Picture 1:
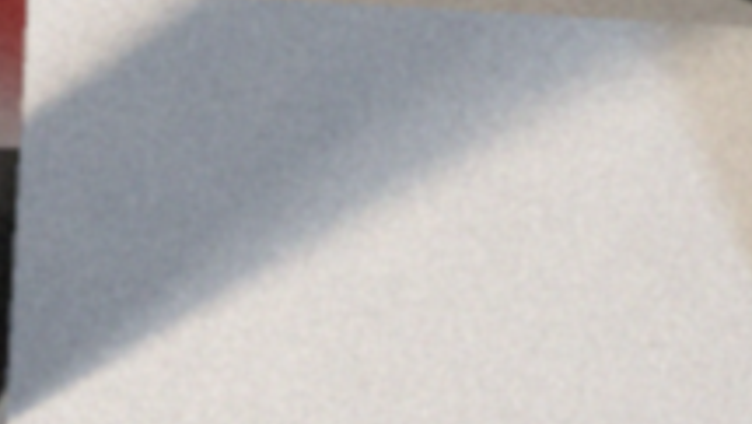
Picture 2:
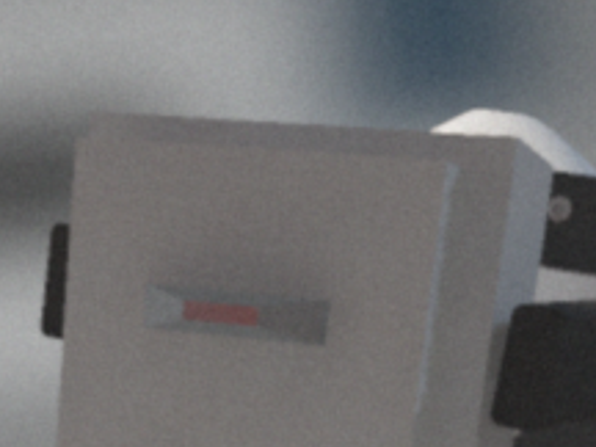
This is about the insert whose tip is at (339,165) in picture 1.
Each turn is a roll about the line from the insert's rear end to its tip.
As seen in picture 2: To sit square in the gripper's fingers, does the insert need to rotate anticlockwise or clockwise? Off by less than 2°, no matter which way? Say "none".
clockwise
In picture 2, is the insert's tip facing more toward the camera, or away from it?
toward
